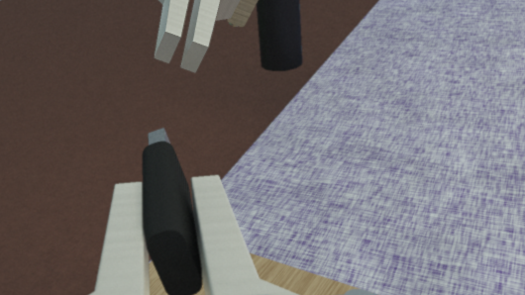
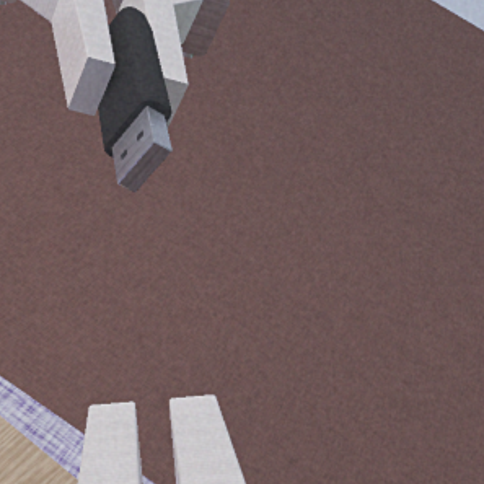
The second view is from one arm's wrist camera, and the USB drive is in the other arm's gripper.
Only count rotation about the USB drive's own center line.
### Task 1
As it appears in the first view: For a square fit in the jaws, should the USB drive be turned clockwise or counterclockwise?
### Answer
clockwise
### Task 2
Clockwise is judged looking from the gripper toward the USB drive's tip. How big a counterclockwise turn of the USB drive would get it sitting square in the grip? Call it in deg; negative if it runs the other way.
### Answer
-15
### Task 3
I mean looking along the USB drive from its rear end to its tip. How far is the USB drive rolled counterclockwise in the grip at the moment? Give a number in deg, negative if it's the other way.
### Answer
+15
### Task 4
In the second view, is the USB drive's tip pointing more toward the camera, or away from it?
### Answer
toward
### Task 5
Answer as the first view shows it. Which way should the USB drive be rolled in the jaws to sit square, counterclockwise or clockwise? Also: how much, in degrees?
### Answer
clockwise, 15 degrees
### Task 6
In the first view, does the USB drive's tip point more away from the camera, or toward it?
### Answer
away
